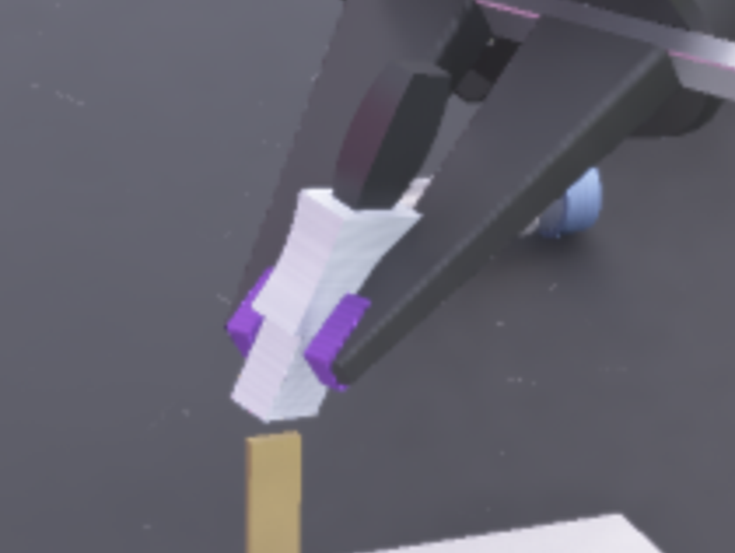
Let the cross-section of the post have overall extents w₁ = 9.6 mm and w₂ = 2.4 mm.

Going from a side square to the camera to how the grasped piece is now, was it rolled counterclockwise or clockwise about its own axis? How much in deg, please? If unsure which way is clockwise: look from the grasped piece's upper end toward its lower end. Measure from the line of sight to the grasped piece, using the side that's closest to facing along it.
Clockwise, 30.8 degrees
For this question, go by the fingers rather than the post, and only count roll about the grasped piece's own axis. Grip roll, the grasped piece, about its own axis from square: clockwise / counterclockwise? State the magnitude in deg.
Counterclockwise, 2.6 degrees
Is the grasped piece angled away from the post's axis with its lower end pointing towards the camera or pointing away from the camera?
Towards
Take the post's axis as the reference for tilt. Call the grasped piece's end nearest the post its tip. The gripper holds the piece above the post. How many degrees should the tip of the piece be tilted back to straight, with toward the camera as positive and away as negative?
-2.5°
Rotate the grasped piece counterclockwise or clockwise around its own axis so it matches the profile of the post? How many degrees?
Clockwise, 30.6 degrees
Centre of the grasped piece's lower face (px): [273, 406]
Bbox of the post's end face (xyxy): [246, 431, 301, 443]
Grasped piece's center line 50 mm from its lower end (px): [378, 166]
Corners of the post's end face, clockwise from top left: [246, 438], [296, 431], [301, 436], [251, 443]
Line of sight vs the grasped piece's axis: 69.8 degrees
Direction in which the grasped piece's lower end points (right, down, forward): [-0.41, 0.86, 0.31]
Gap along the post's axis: 5.4 mm
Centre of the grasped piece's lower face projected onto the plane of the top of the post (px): [273, 433]
